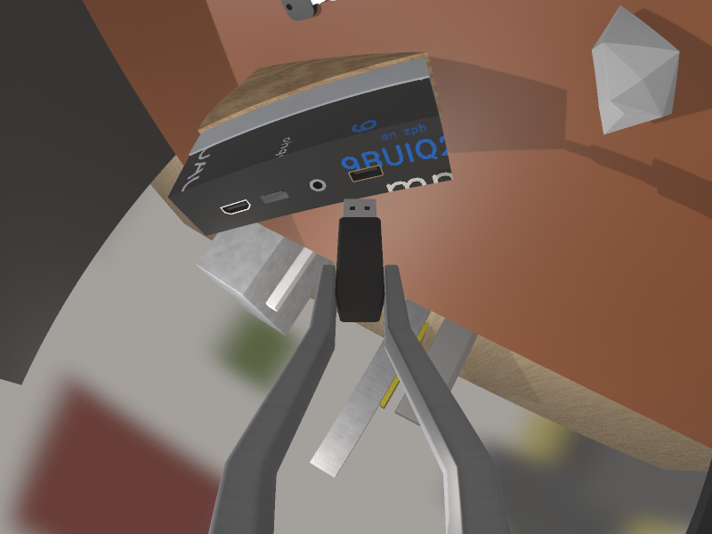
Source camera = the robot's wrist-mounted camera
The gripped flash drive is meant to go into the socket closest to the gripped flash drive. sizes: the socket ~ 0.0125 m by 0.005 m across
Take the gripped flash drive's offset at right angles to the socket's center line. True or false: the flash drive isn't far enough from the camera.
False
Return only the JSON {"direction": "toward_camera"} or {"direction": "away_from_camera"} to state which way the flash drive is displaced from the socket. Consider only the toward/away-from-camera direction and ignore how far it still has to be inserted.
{"direction": "away_from_camera"}
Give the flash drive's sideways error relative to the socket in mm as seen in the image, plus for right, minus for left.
-2 mm
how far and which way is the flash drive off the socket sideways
2 mm left
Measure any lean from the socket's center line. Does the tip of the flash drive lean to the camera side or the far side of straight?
It leans to the far side, by 6°.
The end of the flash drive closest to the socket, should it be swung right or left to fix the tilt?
It should be swung right.
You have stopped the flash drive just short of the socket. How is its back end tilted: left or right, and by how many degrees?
Right, 2°
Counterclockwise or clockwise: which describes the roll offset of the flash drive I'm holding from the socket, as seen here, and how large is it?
Clockwise, 19°.
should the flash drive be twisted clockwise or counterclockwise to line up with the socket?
counterclockwise
